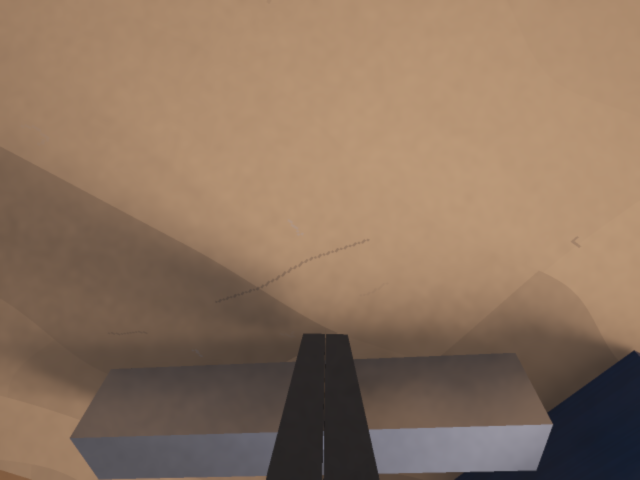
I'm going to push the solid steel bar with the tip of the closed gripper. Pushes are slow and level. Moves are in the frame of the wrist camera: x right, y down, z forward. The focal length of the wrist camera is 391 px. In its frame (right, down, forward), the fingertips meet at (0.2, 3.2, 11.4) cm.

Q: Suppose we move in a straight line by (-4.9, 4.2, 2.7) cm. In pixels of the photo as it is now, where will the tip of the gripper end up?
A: (188, 444)

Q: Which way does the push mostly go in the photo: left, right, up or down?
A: left

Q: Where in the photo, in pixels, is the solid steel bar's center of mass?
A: (307, 415)

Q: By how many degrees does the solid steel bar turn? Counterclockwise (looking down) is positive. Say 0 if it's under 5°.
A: 19

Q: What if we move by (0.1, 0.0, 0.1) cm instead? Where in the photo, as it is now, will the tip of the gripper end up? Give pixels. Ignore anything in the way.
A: (328, 348)
